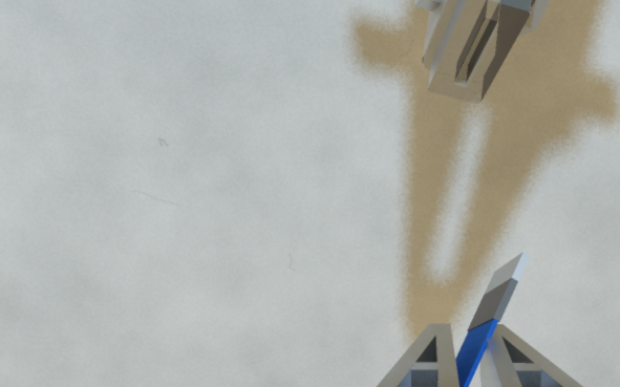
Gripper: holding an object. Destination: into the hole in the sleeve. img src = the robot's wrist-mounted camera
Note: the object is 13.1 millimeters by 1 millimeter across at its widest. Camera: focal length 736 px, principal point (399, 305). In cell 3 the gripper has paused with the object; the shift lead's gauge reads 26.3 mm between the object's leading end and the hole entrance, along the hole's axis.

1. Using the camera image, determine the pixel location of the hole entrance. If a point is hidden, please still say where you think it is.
(474, 55)
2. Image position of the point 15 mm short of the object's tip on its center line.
(467, 359)
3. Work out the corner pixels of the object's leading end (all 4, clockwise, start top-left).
(494, 271), (523, 251), (530, 254), (500, 274)
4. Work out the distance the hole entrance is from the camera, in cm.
10.9 cm
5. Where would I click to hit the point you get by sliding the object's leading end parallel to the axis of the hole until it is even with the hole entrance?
(524, 108)
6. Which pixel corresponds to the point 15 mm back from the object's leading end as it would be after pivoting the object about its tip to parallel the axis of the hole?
(503, 365)
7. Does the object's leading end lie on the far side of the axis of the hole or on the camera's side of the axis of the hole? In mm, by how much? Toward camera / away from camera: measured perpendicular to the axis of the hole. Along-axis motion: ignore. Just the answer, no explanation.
Far side, 11 mm
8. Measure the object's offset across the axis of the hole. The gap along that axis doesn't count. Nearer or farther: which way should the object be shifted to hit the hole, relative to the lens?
Nearer
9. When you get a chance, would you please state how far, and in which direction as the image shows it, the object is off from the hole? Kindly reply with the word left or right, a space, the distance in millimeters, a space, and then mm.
right 8 mm
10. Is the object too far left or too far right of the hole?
right
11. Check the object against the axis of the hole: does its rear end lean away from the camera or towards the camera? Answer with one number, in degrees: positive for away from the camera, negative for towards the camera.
+6
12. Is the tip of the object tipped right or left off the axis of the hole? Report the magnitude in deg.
Right, 19°
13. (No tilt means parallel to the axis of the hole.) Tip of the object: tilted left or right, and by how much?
Right by 19°
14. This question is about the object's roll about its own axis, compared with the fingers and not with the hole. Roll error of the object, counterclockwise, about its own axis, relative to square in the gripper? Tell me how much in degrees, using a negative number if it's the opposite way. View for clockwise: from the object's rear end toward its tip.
-13
